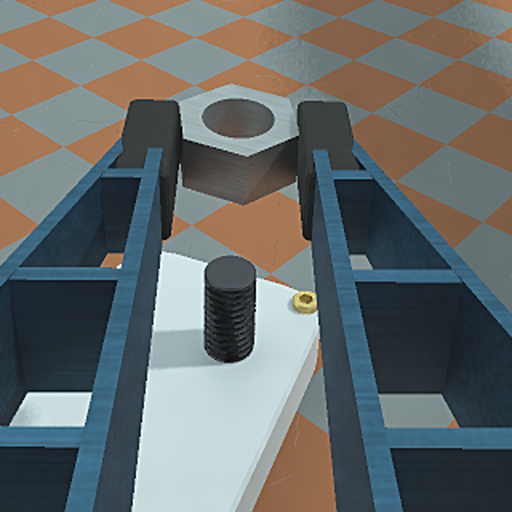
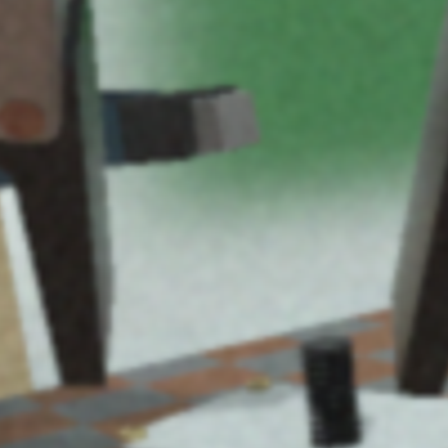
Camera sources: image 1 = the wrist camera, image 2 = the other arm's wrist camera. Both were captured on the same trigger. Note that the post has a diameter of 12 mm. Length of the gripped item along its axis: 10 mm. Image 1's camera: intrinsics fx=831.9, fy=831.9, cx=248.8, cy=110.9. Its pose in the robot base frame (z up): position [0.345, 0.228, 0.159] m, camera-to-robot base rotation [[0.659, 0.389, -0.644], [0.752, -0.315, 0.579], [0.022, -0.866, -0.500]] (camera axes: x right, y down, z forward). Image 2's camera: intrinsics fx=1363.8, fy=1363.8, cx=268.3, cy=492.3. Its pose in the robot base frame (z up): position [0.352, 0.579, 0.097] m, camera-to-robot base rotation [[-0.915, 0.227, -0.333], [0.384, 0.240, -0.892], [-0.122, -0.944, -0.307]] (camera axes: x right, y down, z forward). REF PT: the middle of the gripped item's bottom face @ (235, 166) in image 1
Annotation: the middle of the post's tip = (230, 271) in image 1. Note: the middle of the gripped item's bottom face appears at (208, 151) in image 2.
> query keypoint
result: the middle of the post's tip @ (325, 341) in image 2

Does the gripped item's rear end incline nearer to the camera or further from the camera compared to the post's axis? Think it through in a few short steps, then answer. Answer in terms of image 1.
If it were straight, the gripped item would be seen about 56° from end-on
It's seen about 53° from end-on
Its rear end leans 56 - 53 = 3° nearer to the camera, so its leading end points further from the camera
Final answer: nearer
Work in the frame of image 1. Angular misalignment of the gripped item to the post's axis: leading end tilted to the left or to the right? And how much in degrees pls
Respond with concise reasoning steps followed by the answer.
Leading end at (235, 166)
10 mm back along its center line: (238, 118)
If it were straight, that would be at (236, 117)
The difference has a component of 1.7 px to the right
At about 5.94 px/mm, that's 1.7 / 5.94 = 0.3 mm
Its rear end leans asin(0.3 / 10) = 2° that way, so its leading end points to the left
Final answer: left, 2°
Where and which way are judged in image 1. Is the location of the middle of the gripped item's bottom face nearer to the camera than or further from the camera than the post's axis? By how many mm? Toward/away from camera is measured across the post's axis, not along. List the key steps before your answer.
Image 1: leading end at (235, 166), post at (230, 271)
Image 2: leading end at (208, 151), post at (325, 341)
Let g be the gap along the axis, d the offset away from image 1's camera, and s the offset to the right in image 1
s ≈ 0.8 mm
In image 1 it looks 18.0 mm out along the axis: 0.76 g + 0.65 d = 18.0
In image 2 it looks -19.5 mm across the axis (right is positive): 0.96 d - 0.29 s = -19.5
Solving: g = 40.9 mm, d = -20.1 mm
Final answer: nearer, 20.1 mm
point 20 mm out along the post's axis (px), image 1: (231, 197)
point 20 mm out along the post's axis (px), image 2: (314, 247)
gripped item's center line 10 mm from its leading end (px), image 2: (199, 101)
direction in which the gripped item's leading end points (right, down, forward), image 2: [0.18, 0.93, 0.32]
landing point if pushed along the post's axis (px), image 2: (234, 347)
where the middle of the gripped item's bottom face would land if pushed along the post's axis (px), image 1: (232, 339)
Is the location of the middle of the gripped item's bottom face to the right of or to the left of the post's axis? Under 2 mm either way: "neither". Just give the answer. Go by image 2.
left
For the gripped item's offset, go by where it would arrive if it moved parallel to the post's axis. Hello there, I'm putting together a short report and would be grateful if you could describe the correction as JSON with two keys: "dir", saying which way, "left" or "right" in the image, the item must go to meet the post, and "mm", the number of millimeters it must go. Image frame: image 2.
{"dir": "right", "mm": 19.3}
